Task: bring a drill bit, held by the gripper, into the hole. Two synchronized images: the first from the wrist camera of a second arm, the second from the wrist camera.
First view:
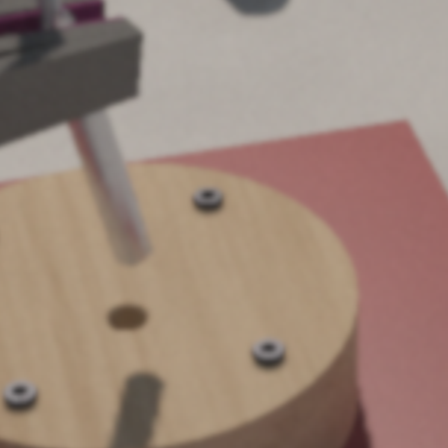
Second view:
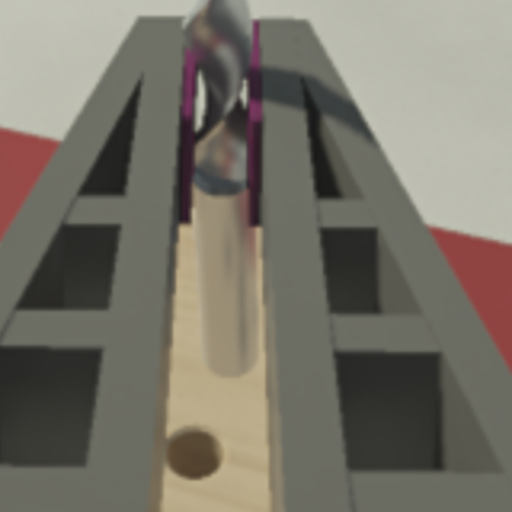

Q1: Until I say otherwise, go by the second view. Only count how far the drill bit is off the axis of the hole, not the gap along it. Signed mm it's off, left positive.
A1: -3 mm

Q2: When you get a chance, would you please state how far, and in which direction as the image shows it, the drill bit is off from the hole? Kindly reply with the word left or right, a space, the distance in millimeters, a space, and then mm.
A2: right 3 mm

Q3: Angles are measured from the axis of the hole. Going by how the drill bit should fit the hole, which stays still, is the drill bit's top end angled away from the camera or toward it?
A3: The top end is angled 12 degrees toward the camera.

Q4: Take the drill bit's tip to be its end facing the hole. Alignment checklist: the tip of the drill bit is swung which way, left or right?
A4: right

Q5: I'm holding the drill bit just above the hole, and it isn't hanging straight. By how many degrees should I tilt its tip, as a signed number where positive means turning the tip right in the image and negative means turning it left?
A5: -2°
